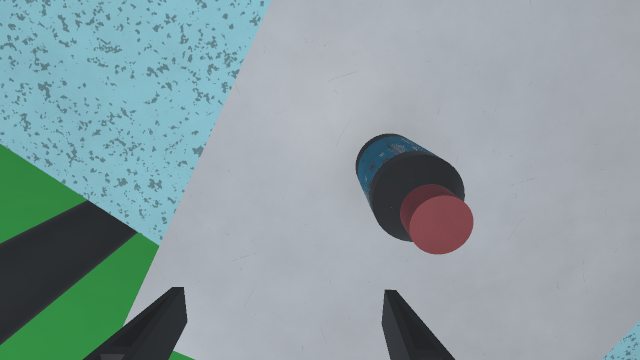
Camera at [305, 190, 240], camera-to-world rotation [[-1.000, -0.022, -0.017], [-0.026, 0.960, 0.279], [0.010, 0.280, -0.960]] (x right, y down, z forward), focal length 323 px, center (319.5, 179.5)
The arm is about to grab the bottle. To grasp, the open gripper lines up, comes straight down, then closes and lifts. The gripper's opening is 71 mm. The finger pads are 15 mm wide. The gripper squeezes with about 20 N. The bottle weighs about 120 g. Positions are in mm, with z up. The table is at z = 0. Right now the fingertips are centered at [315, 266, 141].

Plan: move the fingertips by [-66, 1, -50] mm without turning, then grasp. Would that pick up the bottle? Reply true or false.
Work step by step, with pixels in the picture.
Open fingertips: [353, 245] and [491, 247]
Their height above the table: 91 mm
Way in: clear.
The fingers overlap it by 19 mm from their tips.
They meet a corner or a slope.
That's too steep for friction to hold.
Answer: false

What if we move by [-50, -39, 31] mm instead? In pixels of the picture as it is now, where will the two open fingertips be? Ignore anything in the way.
[332, 251] and [629, 255]

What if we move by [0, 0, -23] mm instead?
[206, 269] and [372, 271]

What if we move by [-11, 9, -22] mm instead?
[232, 289] and [395, 291]

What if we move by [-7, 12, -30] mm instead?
[230, 283] and [384, 285]
